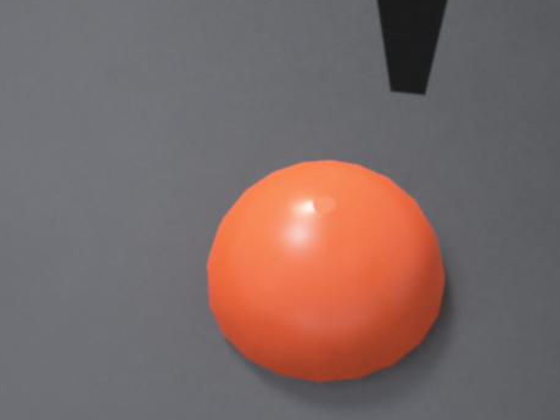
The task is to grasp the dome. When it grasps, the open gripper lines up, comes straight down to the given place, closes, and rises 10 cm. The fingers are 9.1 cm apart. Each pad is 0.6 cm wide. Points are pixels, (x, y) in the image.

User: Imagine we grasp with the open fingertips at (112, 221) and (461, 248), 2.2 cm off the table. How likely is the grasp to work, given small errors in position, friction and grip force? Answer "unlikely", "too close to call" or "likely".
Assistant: unlikely
